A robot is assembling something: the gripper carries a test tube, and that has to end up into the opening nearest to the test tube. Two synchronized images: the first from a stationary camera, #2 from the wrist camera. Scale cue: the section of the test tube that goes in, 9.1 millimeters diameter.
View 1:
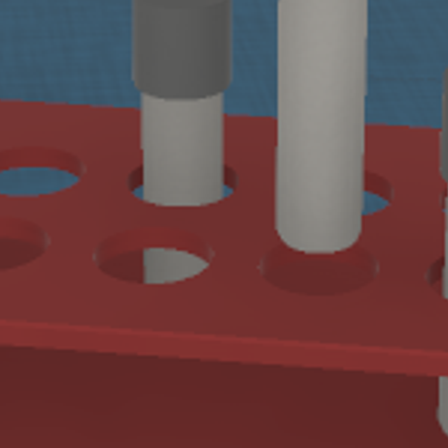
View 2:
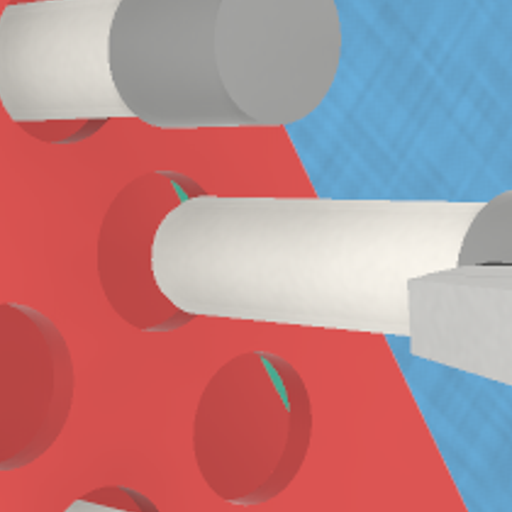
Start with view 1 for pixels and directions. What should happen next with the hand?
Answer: It's lined up and straight, so guide it straight in.
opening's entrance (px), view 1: [319, 266]
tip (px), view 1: [318, 234]
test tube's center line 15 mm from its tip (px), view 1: [321, 106]
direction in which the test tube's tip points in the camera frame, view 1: [-0.03, 0.93, 0.38]
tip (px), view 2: [193, 254]
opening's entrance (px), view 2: [161, 251]
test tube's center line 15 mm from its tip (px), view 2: [333, 263]
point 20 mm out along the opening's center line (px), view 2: [346, 262]
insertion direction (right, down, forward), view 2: [-0.47, -0.09, 0.88]
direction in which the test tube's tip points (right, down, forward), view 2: [-0.47, -0.09, 0.88]
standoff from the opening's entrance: 3.8 mm
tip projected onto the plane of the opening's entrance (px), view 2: [161, 253]
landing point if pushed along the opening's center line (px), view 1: [318, 265]
